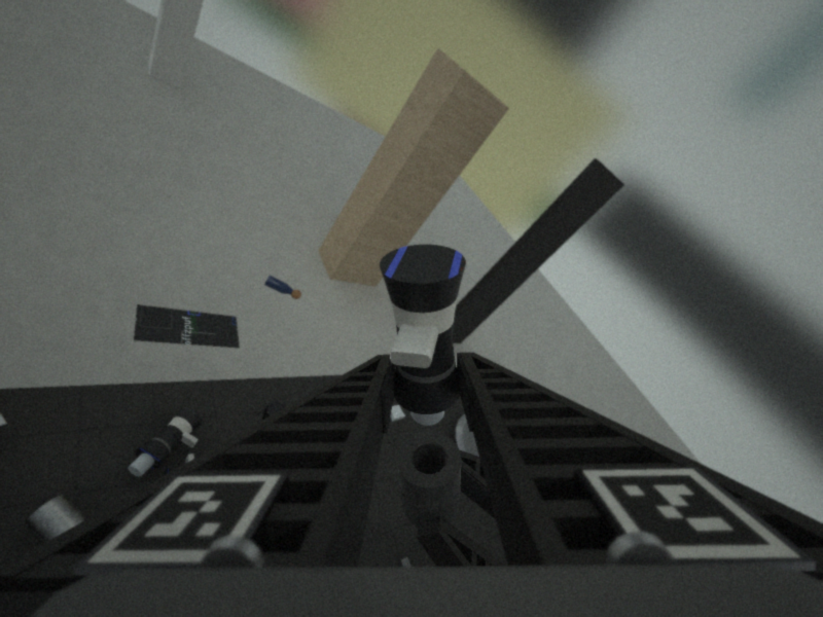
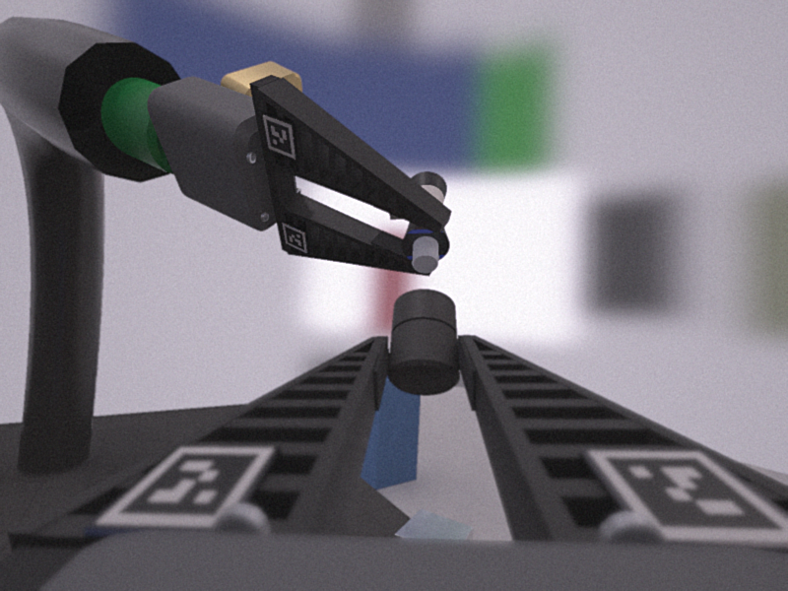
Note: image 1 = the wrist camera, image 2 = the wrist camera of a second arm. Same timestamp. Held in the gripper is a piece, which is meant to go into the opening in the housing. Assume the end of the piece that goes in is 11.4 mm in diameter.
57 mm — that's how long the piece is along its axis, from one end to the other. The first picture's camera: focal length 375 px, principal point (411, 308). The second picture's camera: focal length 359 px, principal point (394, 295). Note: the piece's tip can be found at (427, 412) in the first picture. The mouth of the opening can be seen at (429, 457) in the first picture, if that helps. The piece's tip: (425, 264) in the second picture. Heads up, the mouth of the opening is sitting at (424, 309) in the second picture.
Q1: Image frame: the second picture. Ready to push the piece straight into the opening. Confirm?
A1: Yes. It's lined up and straight, so push it straight in.

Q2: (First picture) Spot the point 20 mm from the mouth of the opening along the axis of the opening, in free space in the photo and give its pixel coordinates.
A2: (427, 422)

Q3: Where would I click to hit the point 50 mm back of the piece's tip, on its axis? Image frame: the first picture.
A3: (423, 285)

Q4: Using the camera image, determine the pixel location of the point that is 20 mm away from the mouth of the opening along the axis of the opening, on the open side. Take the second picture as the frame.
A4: (425, 272)

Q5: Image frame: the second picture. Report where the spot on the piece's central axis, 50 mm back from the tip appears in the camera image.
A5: (426, 197)

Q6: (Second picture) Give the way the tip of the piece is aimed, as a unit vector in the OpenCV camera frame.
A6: [-0.07, 0.76, -0.65]

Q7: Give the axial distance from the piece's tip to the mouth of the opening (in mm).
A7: 24.9 mm

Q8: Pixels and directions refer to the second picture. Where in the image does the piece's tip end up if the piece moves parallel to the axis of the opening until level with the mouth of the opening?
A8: (424, 309)

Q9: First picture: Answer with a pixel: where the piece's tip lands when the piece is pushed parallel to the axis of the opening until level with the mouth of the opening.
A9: (429, 457)
